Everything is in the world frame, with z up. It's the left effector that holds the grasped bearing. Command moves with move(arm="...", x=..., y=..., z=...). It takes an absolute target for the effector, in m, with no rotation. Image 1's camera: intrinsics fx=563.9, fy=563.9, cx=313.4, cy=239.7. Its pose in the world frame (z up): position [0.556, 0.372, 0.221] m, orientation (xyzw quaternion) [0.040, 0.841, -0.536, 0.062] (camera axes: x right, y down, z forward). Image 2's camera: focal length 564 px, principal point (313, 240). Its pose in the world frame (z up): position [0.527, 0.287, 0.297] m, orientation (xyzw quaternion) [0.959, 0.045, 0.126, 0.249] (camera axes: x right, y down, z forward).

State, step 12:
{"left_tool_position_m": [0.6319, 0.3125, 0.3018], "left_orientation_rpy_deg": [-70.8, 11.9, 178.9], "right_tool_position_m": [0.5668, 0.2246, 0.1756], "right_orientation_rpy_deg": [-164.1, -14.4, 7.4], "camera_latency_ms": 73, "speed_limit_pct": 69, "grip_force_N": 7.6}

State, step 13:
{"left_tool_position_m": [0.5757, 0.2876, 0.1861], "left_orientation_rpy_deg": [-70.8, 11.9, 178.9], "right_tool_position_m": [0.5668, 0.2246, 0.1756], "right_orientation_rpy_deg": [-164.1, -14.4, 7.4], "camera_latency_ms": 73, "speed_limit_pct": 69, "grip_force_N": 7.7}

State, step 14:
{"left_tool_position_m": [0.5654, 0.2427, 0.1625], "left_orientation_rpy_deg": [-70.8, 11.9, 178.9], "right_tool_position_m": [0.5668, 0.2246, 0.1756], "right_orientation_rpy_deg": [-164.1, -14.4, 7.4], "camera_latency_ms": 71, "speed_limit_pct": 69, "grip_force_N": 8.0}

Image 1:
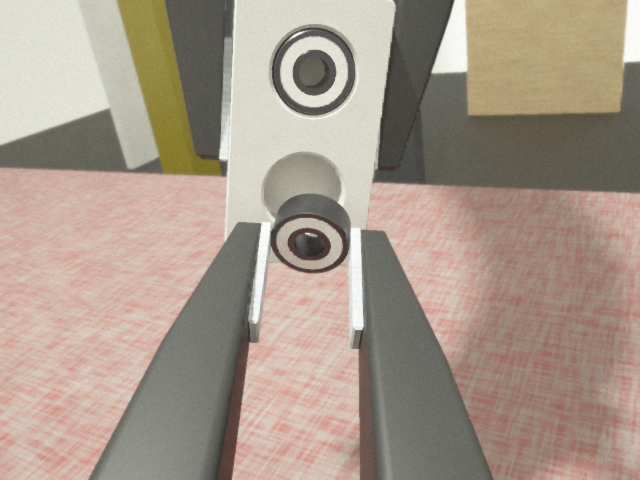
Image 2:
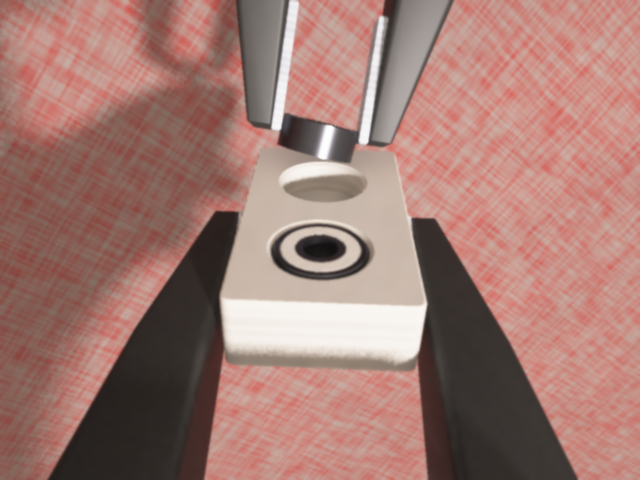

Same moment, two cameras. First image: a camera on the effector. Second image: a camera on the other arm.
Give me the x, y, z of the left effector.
[0.5654, 0.2427, 0.1625]
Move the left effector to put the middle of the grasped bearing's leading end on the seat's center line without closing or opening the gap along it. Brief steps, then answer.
Now at [0.5654, 0.2427, 0.1625]
Move by [0.0008, -0.0003, 0.0074]
x: 0.5654 + 0.0008 = 0.5662
y: 0.2427 - 0.0003 = 0.2424
z: 0.1625 + 0.0074 = 0.1699
So: move(arm="left", x=0.5662, y=0.2424, z=0.1699)
